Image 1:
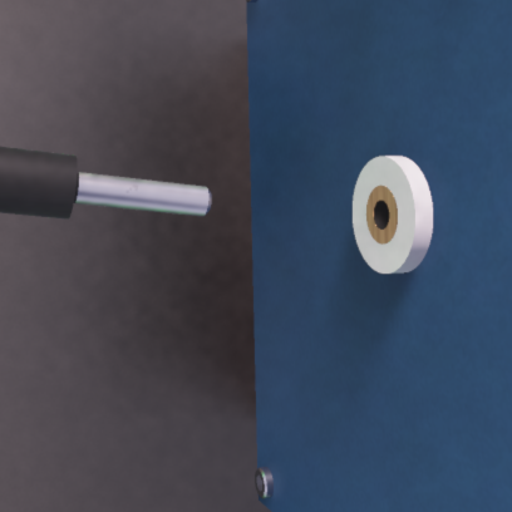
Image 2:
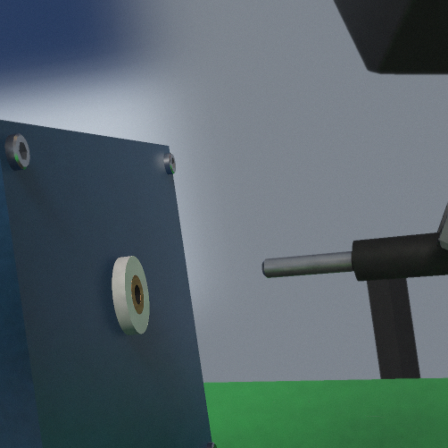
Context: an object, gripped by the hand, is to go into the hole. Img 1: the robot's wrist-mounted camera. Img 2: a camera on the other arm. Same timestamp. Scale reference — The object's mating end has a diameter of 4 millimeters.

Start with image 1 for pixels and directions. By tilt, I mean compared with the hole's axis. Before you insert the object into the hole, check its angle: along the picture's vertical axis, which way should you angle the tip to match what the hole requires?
Up

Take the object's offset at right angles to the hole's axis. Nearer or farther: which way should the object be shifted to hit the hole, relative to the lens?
Farther

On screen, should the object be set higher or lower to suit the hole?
lower

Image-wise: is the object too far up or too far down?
Too far up
